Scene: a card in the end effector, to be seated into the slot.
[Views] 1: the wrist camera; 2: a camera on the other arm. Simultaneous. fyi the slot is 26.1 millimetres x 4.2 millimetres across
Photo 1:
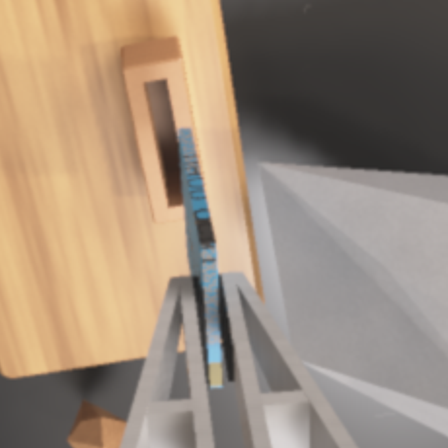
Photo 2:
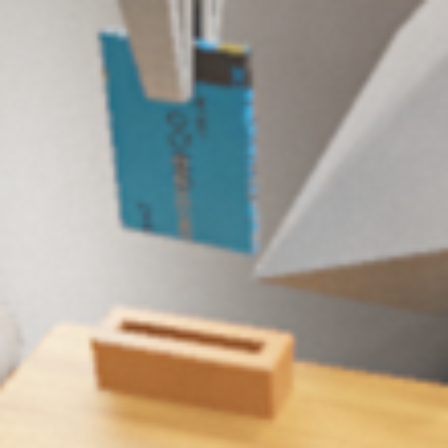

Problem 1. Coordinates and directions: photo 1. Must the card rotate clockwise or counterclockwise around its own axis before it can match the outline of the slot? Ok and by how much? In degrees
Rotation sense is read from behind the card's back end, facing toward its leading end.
Counterclockwise, 6°
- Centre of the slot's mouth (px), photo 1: (167, 145)
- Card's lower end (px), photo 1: (188, 192)
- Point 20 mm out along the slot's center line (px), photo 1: (173, 205)
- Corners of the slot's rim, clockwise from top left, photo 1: (142, 82), (166, 78), (190, 204), (168, 208)
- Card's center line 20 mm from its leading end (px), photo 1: (202, 265)
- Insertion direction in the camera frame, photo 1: [-0.02, -0.45, 0.89]
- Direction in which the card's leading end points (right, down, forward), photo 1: [-0.04, -0.45, 0.89]
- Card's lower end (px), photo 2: (188, 239)
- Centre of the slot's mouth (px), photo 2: (189, 336)
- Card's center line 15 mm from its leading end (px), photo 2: (181, 150)
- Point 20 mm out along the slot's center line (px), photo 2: (179, 228)
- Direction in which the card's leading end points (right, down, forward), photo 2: [0.04, 0.76, 0.64]
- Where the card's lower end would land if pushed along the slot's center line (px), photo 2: (196, 328)
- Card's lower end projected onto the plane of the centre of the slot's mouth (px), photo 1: (182, 143)
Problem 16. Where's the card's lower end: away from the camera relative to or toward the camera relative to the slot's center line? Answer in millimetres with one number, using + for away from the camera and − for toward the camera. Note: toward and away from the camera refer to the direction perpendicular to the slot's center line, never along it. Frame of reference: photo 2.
2.3
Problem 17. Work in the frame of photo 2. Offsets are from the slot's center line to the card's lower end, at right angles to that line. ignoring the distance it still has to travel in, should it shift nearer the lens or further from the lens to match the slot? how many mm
nearer the lens, 2.3 mm
